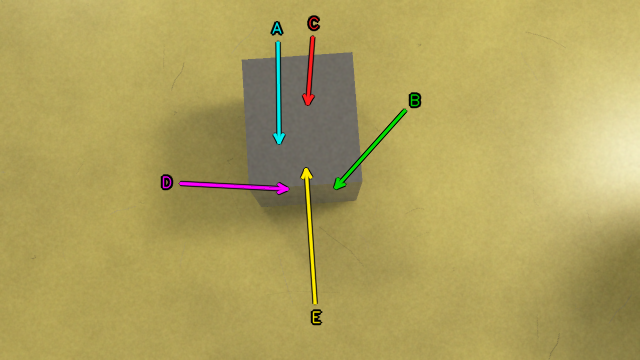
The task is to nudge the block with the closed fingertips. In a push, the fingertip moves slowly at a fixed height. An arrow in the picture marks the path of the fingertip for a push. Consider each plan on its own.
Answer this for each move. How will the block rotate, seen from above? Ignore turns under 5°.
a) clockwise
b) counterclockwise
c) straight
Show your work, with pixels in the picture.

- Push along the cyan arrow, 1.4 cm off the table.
Center of mass: [303, 135]
Path: [278, 42] to [279, 142]
Looking along the push, its line passes 1.0 cm right of the center of mass.
Pushing on the right turns it counterclockwise.
Answer: b

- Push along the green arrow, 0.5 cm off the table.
Center of mass: [303, 135]
Path: [404, 110] to [335, 187]
Looking along the push, its line passes 2.0 cm left of the center of mass.
Pushing on the left turns it clockwise.
Answer: a
